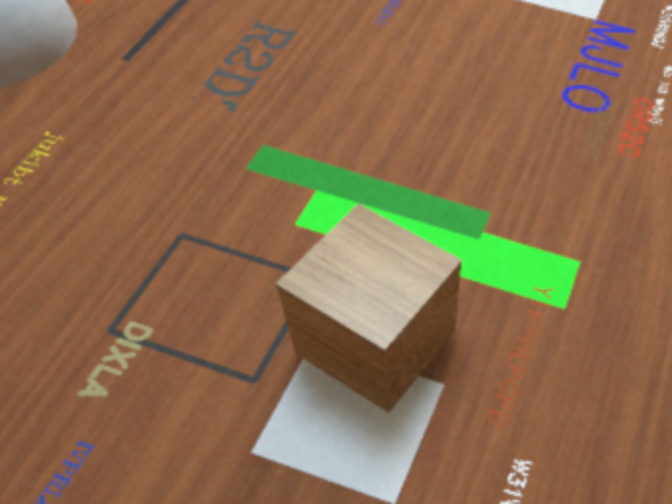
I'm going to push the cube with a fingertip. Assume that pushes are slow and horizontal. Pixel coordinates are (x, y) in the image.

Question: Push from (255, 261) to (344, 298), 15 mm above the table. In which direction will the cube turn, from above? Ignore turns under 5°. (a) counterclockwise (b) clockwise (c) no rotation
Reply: c

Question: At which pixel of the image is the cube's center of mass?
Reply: (373, 309)

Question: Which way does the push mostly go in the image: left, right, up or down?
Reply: right
